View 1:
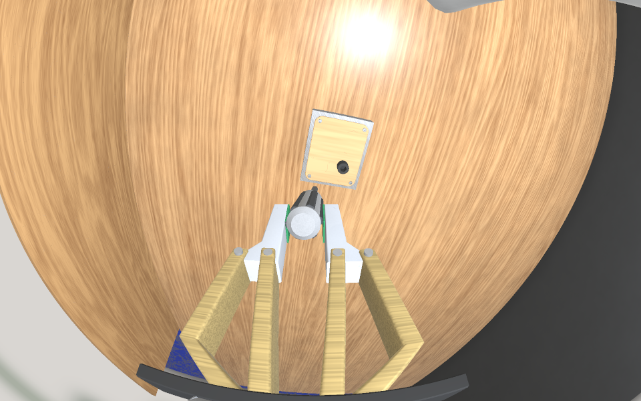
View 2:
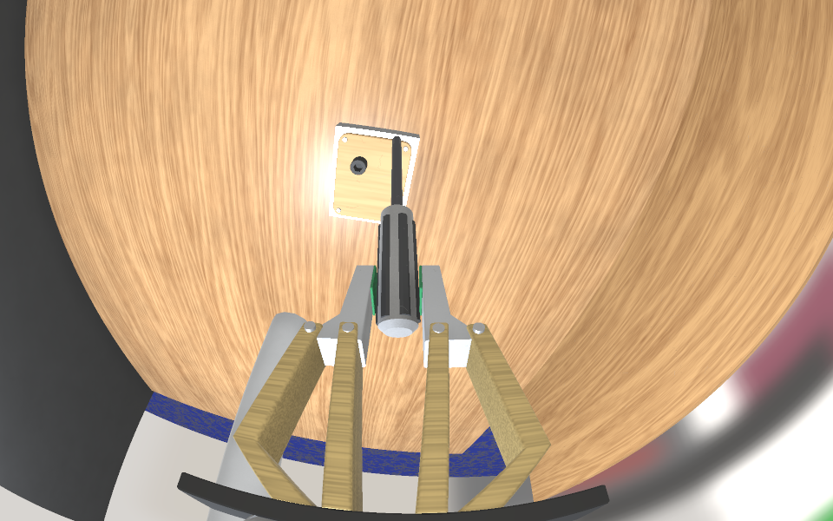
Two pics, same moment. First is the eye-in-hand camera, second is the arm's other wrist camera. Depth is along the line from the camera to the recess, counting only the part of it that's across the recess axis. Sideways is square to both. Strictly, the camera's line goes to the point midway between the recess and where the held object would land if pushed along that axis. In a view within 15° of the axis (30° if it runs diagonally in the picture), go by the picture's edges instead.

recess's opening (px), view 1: (343, 168)
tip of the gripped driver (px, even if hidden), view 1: (314, 188)
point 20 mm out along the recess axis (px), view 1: (345, 175)
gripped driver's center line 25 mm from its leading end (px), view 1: (313, 191)
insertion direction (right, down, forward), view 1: [-0.01, -0.49, 0.87]
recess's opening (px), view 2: (357, 167)
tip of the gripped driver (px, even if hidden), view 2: (396, 139)
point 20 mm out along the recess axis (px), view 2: (353, 176)
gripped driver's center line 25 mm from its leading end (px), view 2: (396, 158)
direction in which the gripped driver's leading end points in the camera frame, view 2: [-0.03, -0.82, 0.56]
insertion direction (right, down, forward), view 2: [0.01, -0.59, 0.81]
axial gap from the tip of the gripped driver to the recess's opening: 2.3 mm
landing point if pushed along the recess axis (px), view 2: (396, 138)
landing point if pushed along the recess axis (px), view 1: (314, 187)
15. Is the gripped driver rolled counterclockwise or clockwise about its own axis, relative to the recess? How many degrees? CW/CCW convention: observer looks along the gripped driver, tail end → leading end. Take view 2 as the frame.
Unclear from this view: probably between 5 degrees clockwise and 25 degrees counterclockwise. A closer look or another angle would help.
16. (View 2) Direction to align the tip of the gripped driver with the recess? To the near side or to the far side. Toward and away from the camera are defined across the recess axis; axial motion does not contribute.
far side
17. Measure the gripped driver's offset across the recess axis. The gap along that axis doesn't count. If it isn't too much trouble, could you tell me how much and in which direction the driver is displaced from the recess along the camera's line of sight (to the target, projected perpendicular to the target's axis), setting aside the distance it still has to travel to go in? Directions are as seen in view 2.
34.4 mm toward the camera
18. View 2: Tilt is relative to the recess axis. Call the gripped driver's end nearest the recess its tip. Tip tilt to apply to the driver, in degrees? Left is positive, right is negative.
-10°
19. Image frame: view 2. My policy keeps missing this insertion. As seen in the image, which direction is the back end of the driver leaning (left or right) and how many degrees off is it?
Right, 10 degrees
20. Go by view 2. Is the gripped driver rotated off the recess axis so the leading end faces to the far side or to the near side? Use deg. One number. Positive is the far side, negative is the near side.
-17
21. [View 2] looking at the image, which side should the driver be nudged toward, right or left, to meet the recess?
left
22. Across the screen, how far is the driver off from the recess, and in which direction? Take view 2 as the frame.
20.6 mm to the right
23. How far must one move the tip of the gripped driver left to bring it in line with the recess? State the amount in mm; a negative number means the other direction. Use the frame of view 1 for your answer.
-35.4
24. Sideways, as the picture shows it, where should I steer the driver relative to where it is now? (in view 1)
Further right
